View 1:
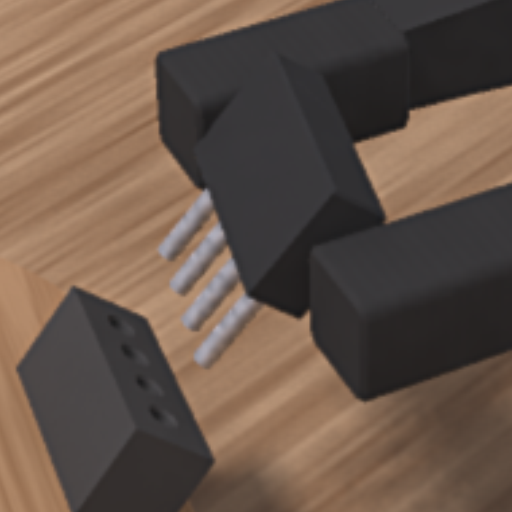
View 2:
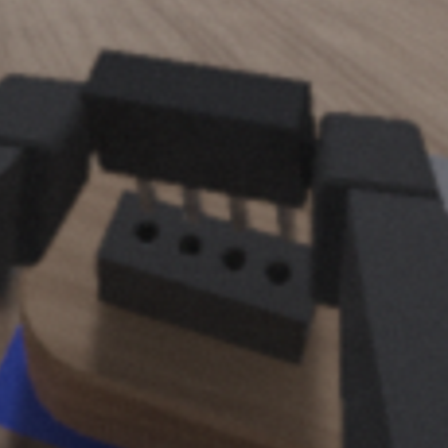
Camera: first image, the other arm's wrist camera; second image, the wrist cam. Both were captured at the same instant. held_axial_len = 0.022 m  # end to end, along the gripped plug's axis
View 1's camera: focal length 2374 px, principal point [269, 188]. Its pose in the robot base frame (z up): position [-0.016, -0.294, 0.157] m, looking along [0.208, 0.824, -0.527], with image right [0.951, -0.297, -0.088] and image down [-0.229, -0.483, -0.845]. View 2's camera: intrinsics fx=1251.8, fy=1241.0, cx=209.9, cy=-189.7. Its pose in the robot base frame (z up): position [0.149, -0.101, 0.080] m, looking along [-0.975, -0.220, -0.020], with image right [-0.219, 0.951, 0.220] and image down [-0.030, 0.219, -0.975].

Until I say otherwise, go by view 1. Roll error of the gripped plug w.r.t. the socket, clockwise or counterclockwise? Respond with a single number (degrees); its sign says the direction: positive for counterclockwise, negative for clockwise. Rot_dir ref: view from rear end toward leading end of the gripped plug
2
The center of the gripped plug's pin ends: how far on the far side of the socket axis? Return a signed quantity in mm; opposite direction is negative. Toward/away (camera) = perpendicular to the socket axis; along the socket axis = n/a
0.5
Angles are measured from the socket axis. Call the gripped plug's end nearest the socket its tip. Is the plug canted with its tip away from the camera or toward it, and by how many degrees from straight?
Tip away from the camera, 7°
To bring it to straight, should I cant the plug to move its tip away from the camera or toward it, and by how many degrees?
Tip toward the camera, 7°
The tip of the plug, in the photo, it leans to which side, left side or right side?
left
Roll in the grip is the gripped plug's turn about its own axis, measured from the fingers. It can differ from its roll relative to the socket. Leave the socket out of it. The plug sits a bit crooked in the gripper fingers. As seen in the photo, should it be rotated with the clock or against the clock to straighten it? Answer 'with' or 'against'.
against
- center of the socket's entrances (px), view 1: [141, 369]
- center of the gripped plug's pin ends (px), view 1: [184, 306]
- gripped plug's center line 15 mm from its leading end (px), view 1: [281, 187]
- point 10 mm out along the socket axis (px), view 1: [202, 284]
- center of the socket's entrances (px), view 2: [211, 252]
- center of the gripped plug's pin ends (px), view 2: [218, 219]
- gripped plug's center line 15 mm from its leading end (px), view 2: [202, 131]
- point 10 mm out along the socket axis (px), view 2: [213, 202]
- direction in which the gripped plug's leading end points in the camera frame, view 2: [0.11, 0.78, 0.61]
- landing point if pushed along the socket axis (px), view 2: [216, 254]
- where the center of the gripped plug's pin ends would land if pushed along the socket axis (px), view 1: [141, 366]
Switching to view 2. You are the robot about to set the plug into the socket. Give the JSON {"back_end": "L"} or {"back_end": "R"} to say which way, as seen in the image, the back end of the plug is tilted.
{"back_end": "L"}
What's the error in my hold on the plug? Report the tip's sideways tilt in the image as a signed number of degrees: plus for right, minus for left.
8°
